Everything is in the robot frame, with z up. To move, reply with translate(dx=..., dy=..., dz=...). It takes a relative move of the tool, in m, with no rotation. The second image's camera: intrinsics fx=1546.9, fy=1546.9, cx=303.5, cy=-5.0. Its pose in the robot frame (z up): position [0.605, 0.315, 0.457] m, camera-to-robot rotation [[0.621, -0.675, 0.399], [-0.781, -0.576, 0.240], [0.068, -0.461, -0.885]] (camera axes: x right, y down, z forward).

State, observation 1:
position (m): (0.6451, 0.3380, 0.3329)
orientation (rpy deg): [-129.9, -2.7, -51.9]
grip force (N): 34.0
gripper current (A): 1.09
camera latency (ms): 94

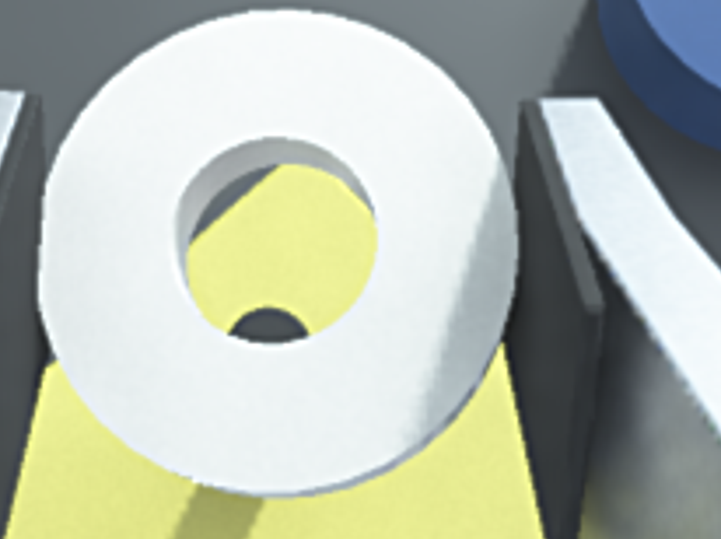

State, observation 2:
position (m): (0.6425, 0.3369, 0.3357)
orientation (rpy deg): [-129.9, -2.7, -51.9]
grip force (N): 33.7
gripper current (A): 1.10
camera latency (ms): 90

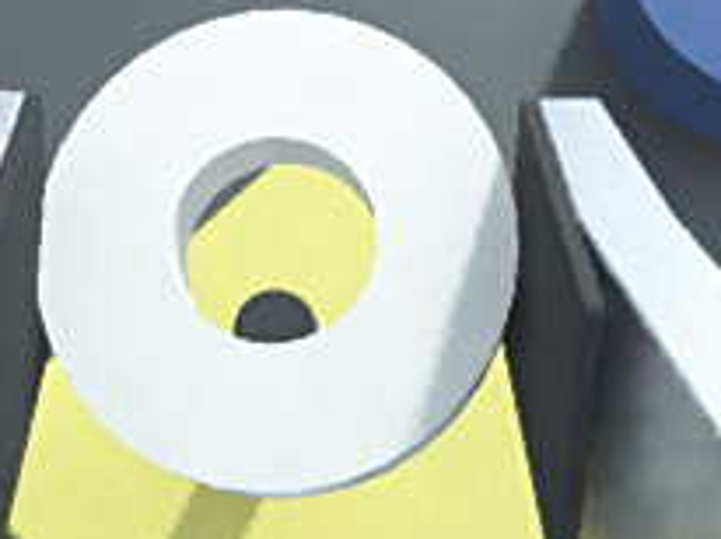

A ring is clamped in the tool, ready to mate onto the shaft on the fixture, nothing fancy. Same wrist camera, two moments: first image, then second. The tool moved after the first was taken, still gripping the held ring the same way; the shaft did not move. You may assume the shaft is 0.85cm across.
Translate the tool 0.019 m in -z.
translate(dx=0.0000, dy=0.0000, dz=-0.0190)
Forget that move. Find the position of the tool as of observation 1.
(0.6451, 0.3380, 0.3329)
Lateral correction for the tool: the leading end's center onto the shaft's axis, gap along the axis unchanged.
translate(dx=0.0010, dy=0.0001, dz=0.0000)
